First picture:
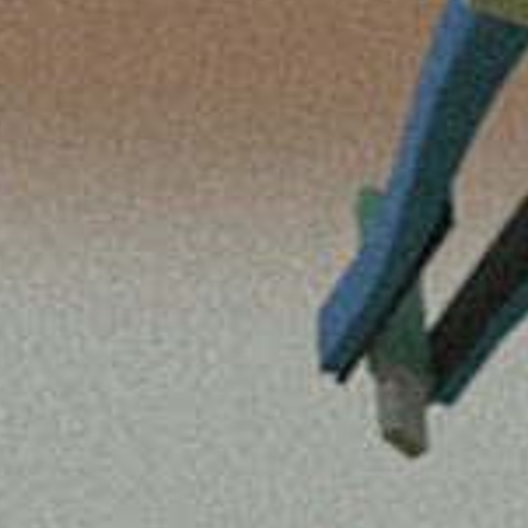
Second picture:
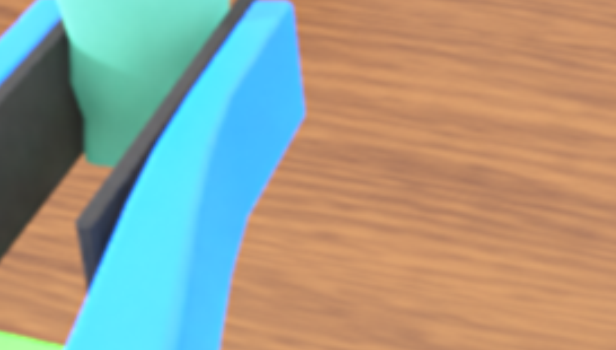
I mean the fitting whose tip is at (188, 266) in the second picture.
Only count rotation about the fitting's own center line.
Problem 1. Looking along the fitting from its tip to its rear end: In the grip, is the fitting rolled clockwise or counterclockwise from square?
Clockwise
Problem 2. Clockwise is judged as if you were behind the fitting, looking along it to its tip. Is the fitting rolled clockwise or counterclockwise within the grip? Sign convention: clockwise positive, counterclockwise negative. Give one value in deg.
-25
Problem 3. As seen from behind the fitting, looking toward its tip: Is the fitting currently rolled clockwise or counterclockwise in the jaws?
Counterclockwise
